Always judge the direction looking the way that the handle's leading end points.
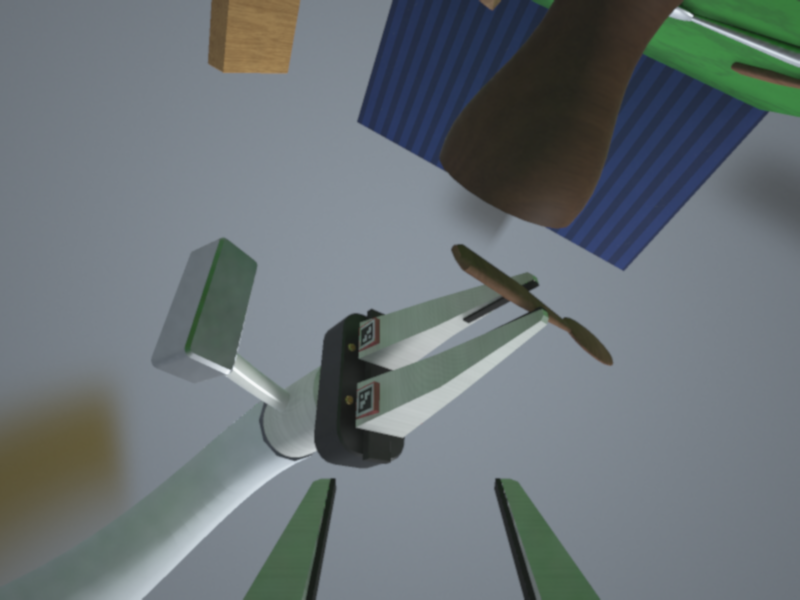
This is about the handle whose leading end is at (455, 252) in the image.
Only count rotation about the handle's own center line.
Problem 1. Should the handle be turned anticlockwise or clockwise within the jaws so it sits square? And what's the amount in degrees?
anticlockwise, 15°

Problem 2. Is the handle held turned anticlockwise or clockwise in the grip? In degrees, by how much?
clockwise, 15°

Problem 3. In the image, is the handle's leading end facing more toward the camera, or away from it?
toward
